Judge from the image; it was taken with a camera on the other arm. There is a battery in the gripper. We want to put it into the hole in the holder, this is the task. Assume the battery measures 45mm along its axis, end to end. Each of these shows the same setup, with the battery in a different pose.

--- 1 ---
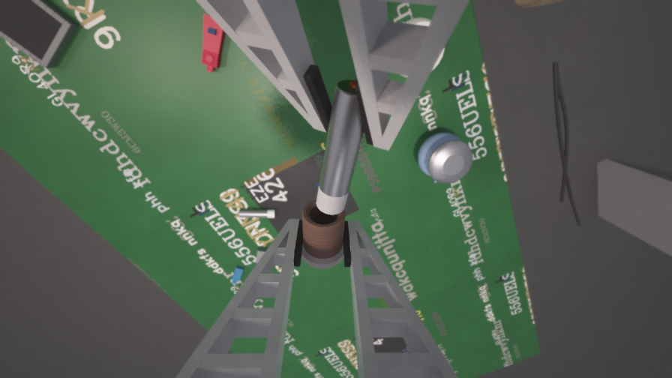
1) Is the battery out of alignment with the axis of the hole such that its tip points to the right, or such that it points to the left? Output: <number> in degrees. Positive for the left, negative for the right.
7

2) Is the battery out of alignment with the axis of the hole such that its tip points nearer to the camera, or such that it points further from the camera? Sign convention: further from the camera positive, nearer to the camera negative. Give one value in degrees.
4
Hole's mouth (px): (323, 211)

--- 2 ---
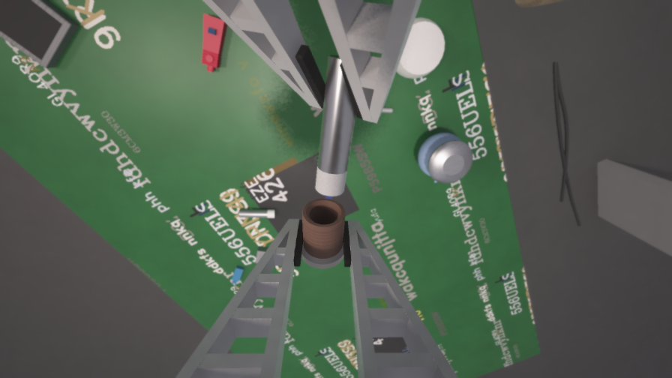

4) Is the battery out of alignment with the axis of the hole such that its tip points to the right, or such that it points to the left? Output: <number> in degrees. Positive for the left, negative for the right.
4

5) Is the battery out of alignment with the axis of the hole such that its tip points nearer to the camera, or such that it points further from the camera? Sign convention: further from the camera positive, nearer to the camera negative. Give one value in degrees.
-9
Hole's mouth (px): (323, 211)

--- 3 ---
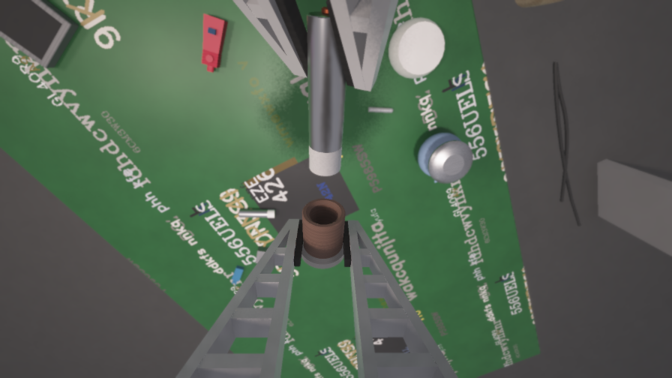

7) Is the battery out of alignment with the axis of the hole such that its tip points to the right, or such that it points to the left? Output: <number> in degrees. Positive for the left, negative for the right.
0

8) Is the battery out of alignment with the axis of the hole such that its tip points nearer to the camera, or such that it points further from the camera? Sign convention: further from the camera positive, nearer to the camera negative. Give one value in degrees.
0
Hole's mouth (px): (323, 211)

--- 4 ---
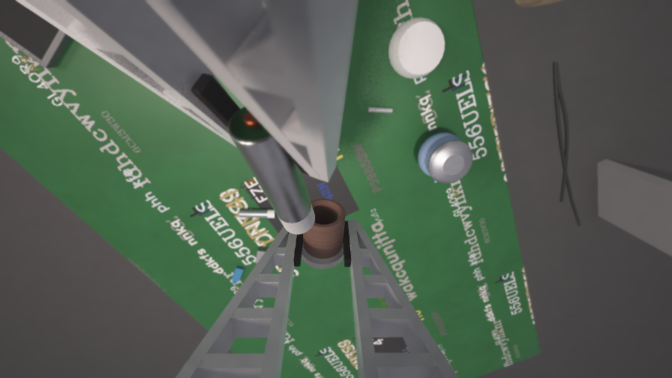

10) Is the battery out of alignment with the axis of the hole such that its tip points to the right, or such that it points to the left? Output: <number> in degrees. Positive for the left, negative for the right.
-8

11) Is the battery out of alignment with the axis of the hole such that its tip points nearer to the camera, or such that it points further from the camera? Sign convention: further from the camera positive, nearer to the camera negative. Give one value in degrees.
20
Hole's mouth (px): (323, 211)

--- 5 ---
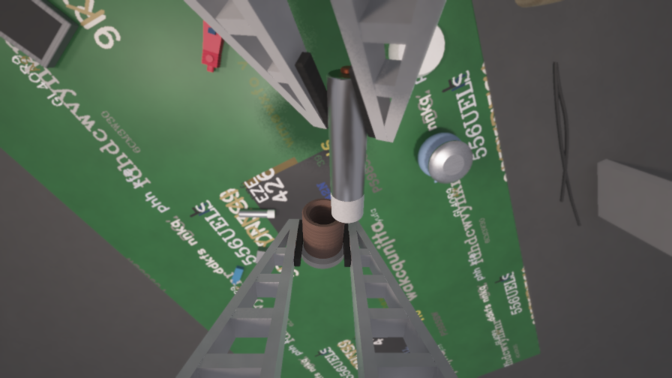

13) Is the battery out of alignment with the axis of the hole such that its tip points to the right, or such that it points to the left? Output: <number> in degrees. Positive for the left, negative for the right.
-4

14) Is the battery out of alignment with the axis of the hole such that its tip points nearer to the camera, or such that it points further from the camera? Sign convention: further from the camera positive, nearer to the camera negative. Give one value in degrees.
-2
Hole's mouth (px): (323, 211)

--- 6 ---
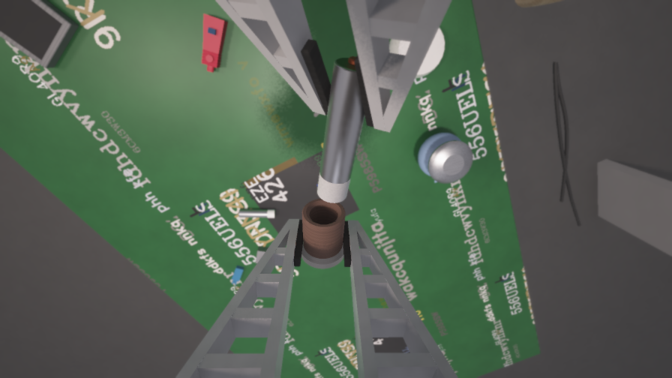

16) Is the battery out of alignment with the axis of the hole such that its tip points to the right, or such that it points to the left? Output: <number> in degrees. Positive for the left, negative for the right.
5

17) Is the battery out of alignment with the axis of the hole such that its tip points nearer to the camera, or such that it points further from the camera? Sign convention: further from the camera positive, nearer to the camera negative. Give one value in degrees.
3
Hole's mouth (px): (323, 211)
